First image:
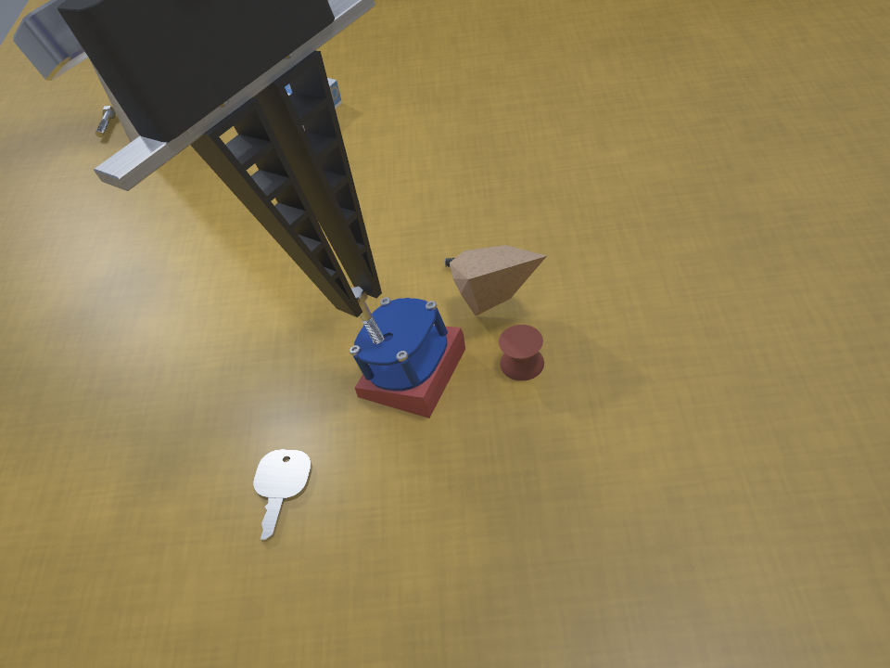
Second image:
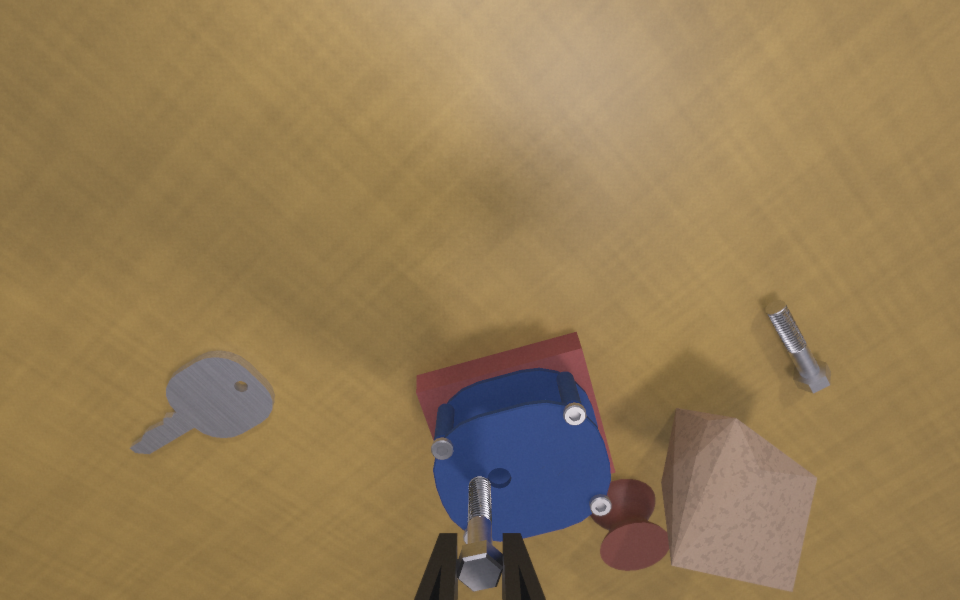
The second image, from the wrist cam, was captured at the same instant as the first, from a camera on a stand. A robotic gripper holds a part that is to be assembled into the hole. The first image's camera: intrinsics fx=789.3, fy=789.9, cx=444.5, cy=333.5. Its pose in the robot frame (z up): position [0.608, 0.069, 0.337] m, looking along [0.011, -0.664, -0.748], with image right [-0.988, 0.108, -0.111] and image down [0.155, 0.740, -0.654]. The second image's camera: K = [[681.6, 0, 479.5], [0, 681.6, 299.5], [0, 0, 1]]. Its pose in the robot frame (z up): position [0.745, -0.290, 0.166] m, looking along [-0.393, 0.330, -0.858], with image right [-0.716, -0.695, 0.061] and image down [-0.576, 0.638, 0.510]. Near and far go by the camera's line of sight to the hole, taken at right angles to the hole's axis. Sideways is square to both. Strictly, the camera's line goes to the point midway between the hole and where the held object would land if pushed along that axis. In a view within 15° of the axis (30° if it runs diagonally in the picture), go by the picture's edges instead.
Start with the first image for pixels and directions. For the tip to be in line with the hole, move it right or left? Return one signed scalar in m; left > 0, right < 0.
-0.005
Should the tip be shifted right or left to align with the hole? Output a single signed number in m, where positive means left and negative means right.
-0.005
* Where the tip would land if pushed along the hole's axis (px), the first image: (380,344)
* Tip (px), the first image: (378,340)
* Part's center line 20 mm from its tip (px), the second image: (479,534)
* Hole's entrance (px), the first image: (387,337)
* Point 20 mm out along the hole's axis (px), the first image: (373,309)
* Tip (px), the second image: (479,485)
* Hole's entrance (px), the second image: (499,478)
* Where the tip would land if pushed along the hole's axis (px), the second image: (479,478)
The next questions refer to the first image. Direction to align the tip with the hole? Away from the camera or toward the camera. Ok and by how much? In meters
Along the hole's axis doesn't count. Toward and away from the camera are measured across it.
Away, 0.003 m
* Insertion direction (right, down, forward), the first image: [0.30, 0.69, 0.66]
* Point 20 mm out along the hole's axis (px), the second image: (501,525)
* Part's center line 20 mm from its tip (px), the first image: (364,312)
